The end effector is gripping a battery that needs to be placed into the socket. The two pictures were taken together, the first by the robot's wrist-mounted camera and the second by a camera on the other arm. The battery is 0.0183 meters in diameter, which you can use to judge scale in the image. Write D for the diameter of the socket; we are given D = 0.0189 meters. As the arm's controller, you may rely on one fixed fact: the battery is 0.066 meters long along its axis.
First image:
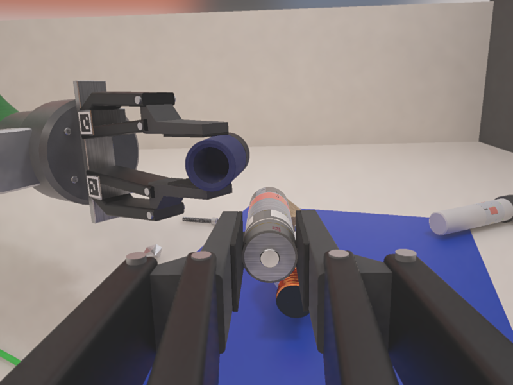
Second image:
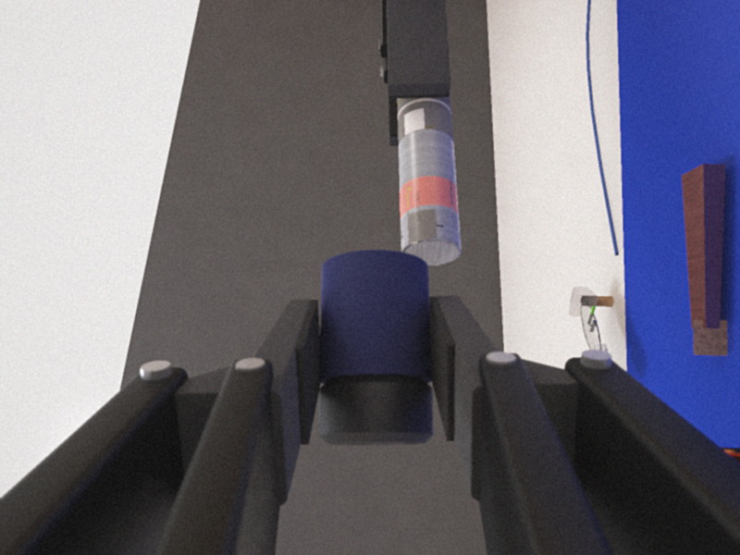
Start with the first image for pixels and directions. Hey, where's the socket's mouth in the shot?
(209, 166)
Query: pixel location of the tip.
(268, 205)
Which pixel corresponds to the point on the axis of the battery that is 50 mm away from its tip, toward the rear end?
(269, 241)
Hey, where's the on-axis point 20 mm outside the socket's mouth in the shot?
(198, 173)
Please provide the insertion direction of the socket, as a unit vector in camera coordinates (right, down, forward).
[0.16, -0.23, 0.96]
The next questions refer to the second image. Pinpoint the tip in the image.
(431, 253)
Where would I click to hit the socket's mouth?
(374, 267)
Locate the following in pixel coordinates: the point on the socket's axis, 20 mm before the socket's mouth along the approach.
(374, 194)
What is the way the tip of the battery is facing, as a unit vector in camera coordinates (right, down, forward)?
[0.00, 0.91, -0.42]
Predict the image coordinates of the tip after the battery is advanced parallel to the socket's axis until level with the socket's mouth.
(432, 298)
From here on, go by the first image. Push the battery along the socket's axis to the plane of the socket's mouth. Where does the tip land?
(272, 198)
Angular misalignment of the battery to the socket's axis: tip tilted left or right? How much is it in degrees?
left, 8°
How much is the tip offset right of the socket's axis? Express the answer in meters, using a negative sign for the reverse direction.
0.0322
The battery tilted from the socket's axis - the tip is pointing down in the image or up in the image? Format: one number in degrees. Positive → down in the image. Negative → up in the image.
0
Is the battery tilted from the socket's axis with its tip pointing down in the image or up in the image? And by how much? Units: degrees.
0°
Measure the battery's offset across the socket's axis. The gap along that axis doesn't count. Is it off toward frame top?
No
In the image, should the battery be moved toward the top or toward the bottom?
Top
